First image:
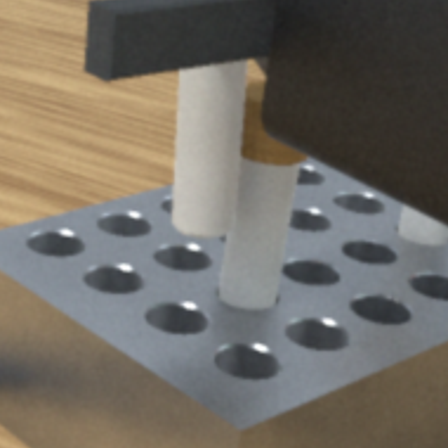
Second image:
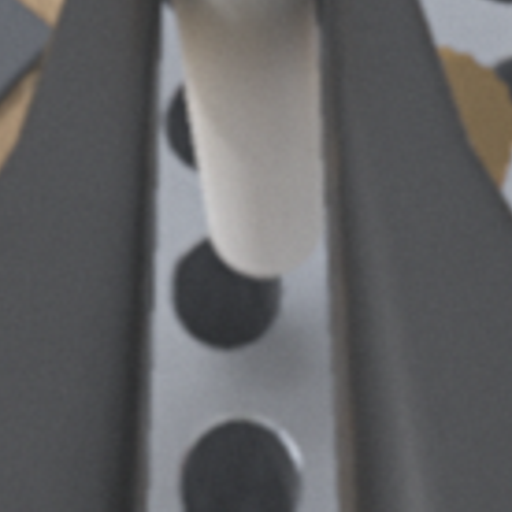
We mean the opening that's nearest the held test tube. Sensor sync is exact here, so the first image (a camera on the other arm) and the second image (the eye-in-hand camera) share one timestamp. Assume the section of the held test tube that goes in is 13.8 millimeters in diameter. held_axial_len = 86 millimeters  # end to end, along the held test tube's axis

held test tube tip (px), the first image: (203, 225)
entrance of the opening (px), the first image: (177, 317)
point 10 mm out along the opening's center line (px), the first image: (182, 278)
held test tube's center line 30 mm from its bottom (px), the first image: (211, 90)
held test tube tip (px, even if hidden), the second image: (266, 221)
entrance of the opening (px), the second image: (227, 288)
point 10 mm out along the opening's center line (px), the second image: (227, 260)
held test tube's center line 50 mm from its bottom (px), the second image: (246, 8)
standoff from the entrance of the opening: 21.2 mm
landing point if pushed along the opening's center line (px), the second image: (263, 282)
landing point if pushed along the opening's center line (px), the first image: (191, 312)

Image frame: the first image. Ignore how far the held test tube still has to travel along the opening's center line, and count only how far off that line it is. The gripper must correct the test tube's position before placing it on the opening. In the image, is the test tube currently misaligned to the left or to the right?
To the right

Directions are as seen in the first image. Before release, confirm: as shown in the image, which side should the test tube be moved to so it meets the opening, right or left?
Left

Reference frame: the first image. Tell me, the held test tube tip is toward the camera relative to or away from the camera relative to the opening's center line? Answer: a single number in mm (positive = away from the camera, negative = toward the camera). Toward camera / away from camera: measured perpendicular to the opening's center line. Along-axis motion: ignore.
3.7

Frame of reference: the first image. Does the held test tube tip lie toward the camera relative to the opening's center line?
no

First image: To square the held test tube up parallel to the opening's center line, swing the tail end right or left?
right

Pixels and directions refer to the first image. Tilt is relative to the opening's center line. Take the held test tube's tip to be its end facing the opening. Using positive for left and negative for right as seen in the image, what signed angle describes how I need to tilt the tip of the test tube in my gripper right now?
4°

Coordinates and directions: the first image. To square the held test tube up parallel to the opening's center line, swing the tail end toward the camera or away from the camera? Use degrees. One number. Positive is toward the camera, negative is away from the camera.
-1

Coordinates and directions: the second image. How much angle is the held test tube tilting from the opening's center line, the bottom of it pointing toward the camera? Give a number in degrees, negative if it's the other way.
2

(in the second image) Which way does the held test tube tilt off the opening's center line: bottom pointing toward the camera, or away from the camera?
toward
